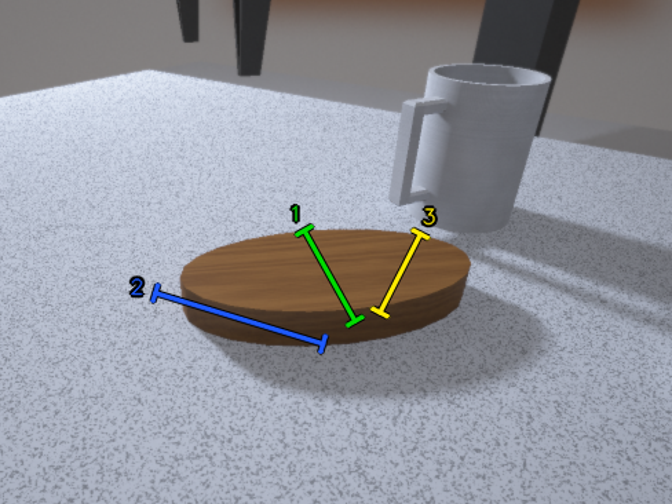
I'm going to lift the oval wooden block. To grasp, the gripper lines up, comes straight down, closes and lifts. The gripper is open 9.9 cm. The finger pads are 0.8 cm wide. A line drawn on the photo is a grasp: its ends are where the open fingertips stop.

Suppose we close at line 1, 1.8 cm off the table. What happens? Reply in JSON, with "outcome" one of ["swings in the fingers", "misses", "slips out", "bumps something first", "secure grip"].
{"outcome": "secure grip"}
